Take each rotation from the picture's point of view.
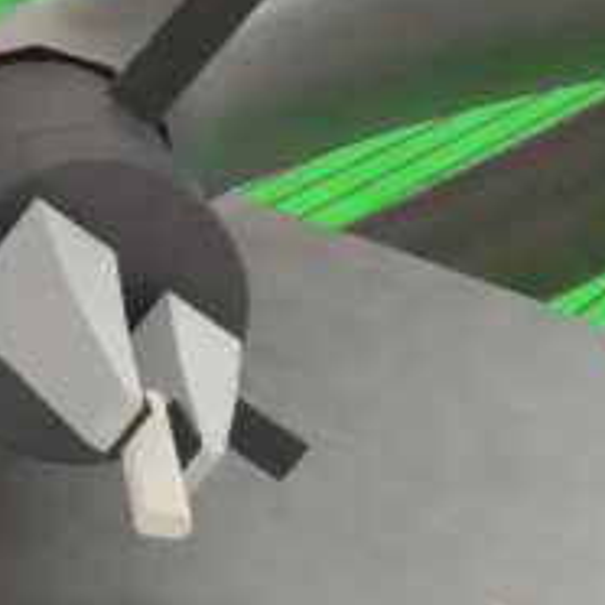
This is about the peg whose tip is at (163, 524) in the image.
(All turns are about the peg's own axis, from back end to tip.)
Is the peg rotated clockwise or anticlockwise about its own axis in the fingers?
Anticlockwise
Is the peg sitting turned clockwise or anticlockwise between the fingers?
Anticlockwise
